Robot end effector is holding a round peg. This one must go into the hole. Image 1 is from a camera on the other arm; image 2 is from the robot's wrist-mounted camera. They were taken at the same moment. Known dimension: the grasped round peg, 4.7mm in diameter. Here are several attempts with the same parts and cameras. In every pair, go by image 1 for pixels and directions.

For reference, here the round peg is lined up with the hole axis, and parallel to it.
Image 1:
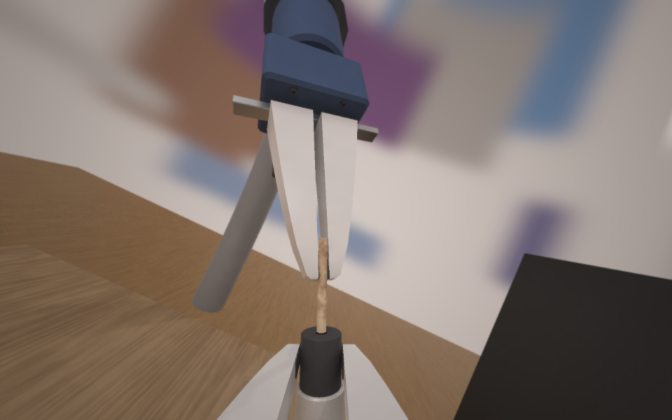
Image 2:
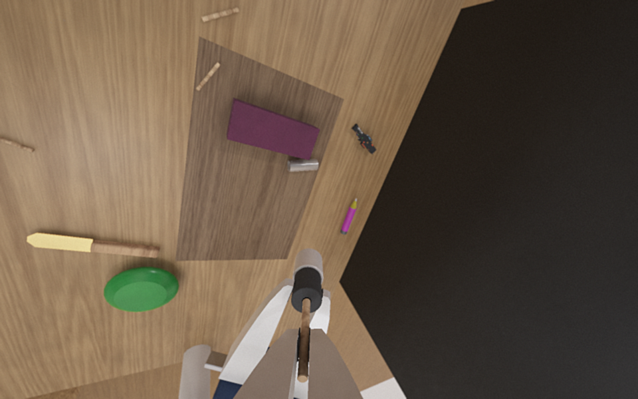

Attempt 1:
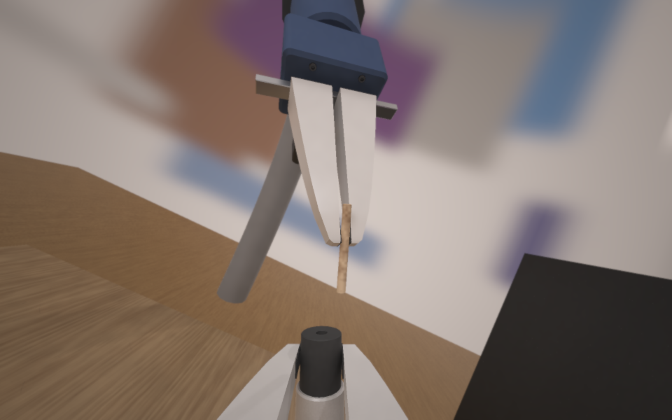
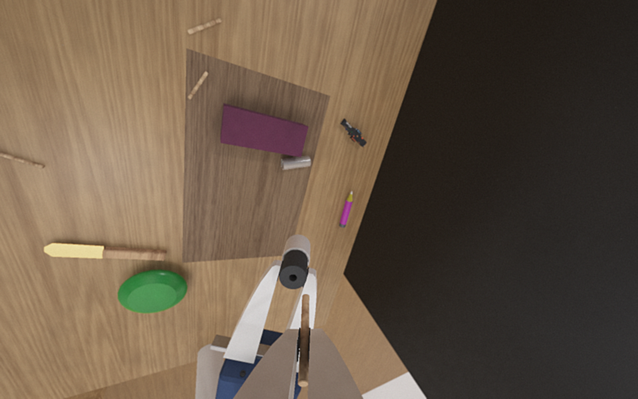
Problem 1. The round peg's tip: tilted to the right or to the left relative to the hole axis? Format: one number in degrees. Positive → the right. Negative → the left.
-3

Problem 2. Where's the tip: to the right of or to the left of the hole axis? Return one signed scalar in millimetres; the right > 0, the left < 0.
9.5

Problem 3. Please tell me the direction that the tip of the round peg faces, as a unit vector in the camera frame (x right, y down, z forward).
[-0.07, 1.00, -0.02]

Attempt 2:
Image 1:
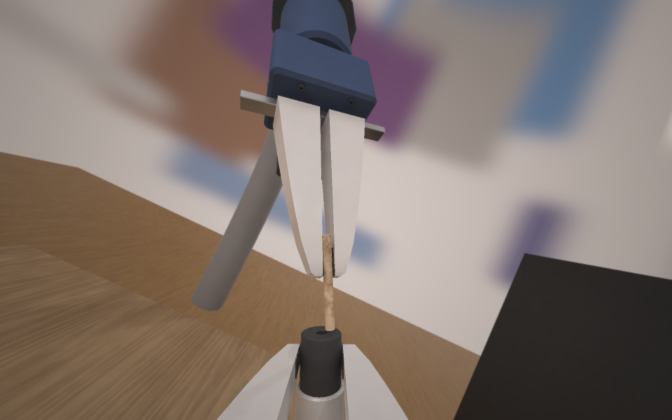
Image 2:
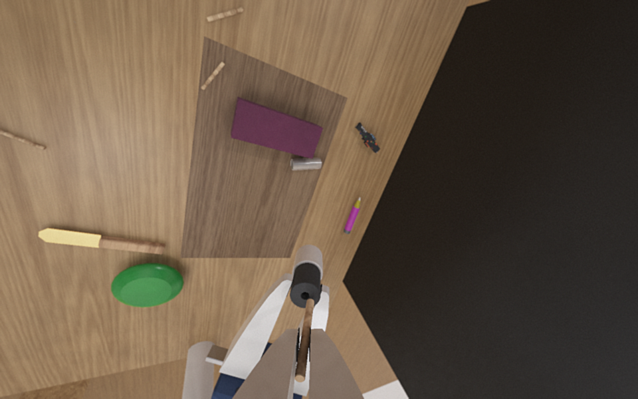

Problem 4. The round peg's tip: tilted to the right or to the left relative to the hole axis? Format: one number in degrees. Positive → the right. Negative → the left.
3

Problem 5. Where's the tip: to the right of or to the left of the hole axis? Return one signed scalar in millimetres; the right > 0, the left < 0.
4.1

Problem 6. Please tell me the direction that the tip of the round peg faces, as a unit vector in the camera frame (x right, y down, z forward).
[0.04, 0.99, -0.16]

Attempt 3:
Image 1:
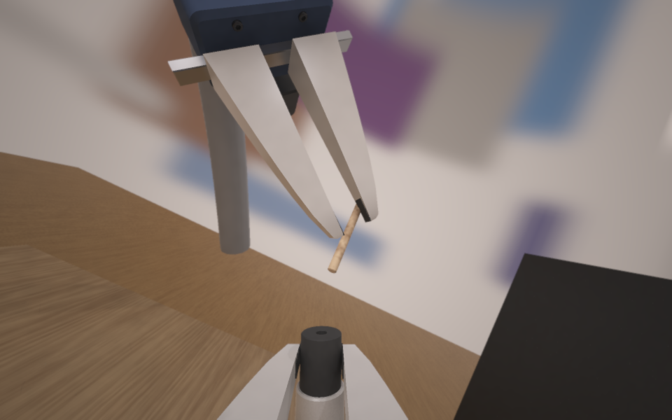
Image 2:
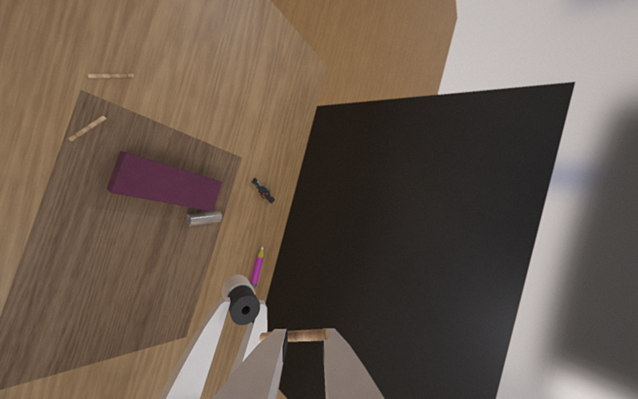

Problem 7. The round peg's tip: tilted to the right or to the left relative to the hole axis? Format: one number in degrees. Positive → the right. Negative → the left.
-22

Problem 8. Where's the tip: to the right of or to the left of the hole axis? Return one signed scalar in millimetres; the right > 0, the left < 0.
4.6

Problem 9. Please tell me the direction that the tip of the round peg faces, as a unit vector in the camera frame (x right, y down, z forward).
[-0.36, 0.73, -0.58]

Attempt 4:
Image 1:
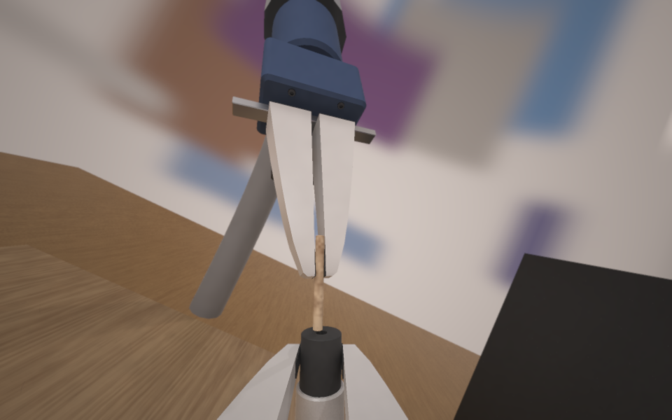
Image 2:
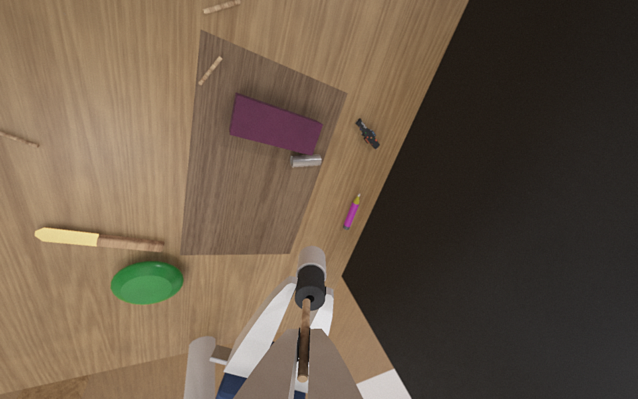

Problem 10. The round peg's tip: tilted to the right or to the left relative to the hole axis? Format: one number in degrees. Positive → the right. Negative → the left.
0

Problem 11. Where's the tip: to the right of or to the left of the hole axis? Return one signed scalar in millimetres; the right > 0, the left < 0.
-1.8

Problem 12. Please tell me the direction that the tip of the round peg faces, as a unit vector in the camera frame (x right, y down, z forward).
[-0.01, 0.98, -0.21]

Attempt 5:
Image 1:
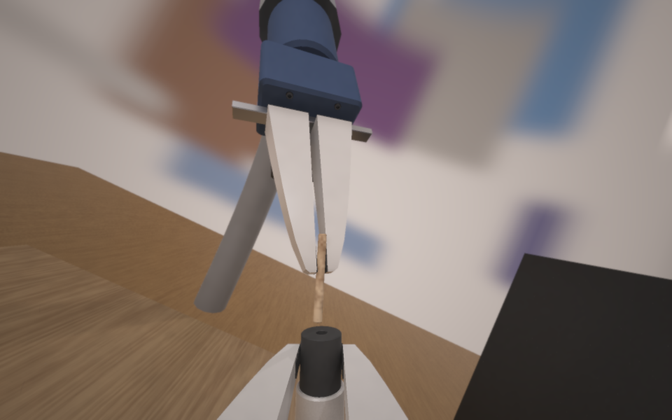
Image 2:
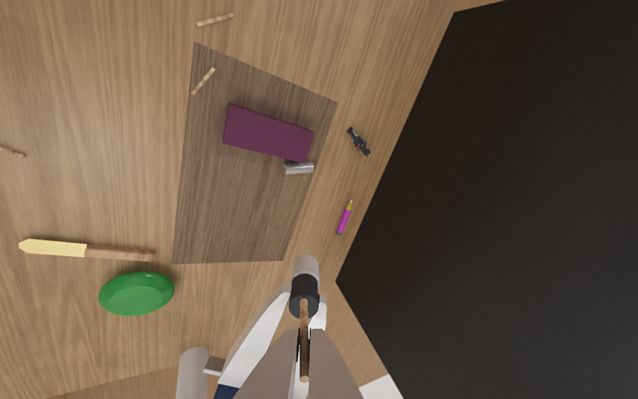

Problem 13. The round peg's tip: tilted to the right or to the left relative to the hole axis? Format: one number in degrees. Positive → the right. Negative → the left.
-2

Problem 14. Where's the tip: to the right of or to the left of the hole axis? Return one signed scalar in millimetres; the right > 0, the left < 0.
-2.1

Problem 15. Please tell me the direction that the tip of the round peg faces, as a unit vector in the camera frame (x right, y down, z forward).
[-0.05, 0.98, -0.18]
